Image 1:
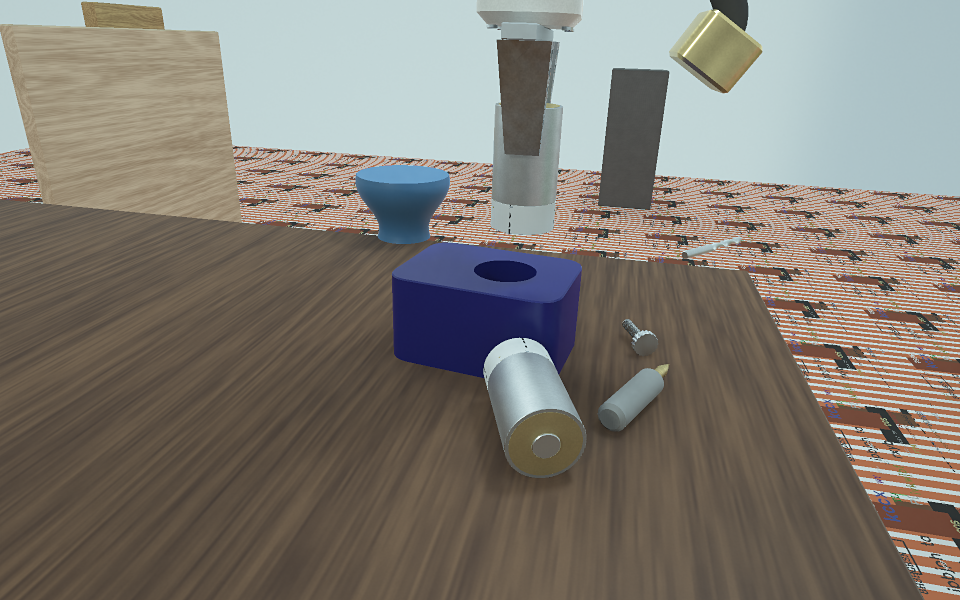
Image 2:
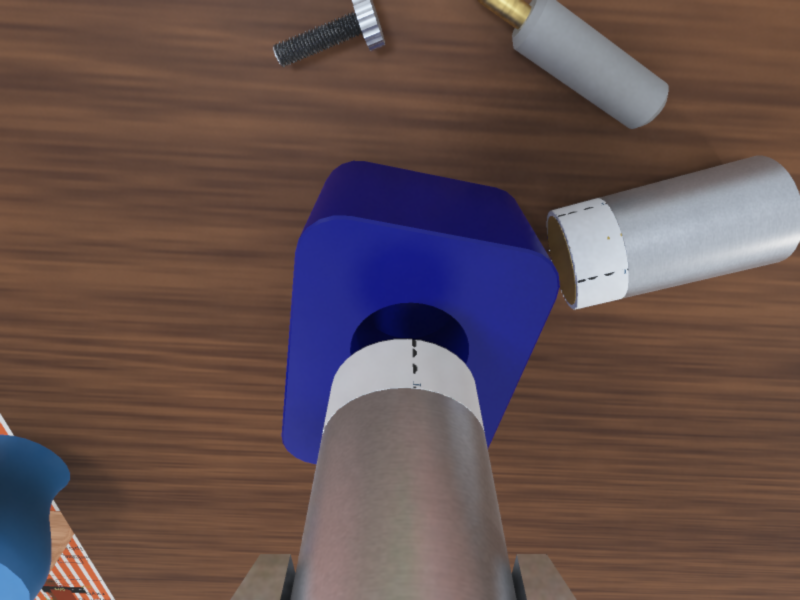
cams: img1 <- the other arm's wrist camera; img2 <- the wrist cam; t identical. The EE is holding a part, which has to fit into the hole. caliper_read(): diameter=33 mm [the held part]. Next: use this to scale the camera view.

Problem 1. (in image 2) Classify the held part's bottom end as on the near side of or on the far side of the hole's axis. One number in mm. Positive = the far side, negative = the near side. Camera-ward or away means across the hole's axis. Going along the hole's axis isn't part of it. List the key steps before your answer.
Image 2: tip at (403, 395), hole at (409, 352)
Image 1: tip at (522, 226), hole at (505, 270)
Let g be the gap along the axis, d the offset away from image 2's camera, and s the offset to the right in image 2
s ≈ -1.6 mm
In image 2 it looks 9.7 mm out along the axis: 0.63 g + 0.78 d + 0.01 s = 9.7
In image 1 it looks 23.6 mm out along the axis: 0.94 g + 0.03 d - 0.34 s = 23.6
Solving: g = 24.8 mm, d = -7.5 mm
Answer: -7.5
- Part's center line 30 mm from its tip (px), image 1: (525, 168)
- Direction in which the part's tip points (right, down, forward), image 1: [-0.03, 0.92, 0.39]
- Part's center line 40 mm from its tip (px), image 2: (403, 579)
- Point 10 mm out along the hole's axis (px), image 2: (410, 376)
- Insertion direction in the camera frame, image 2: [0.00, -0.55, 0.84]
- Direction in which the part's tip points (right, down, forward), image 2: [0.00, -0.55, 0.84]
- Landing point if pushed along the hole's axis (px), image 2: (403, 331)
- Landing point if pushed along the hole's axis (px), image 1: (519, 270)
